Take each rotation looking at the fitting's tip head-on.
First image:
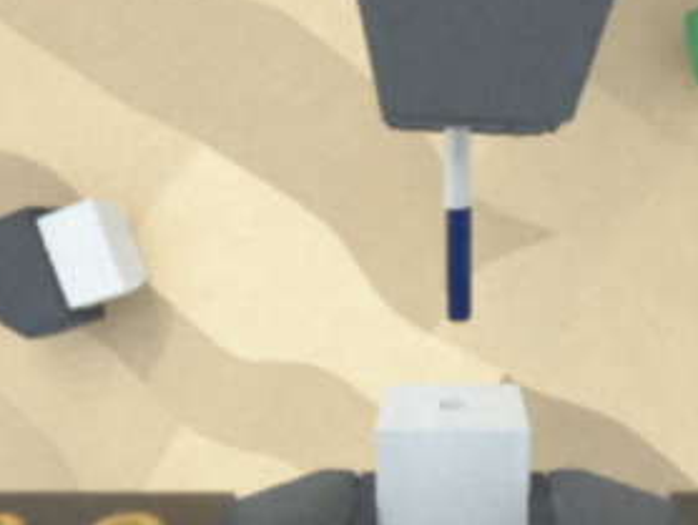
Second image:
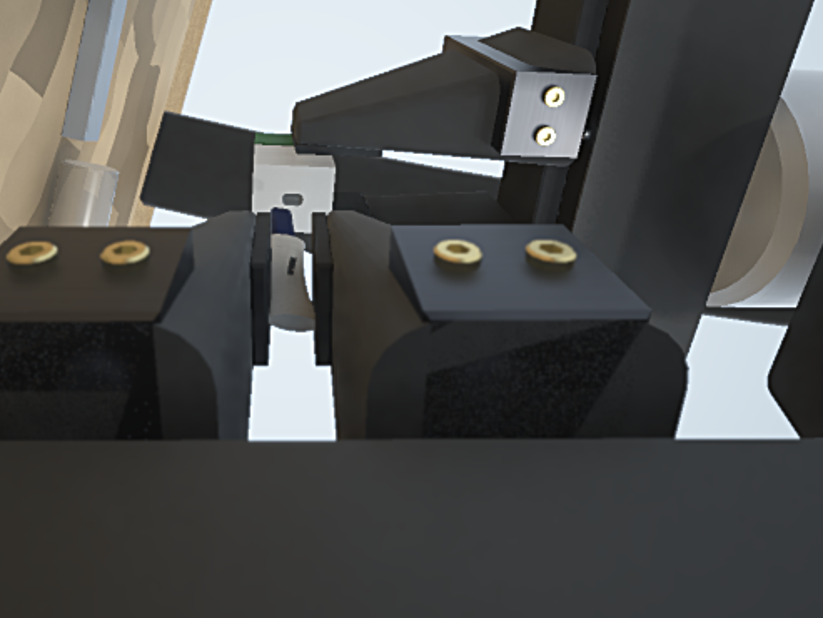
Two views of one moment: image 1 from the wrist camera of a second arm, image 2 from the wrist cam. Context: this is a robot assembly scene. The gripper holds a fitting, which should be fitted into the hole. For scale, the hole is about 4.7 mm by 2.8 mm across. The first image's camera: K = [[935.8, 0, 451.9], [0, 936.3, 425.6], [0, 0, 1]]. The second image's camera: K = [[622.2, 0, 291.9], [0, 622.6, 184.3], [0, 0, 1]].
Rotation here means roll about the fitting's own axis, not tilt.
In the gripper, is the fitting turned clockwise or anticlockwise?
anticlockwise
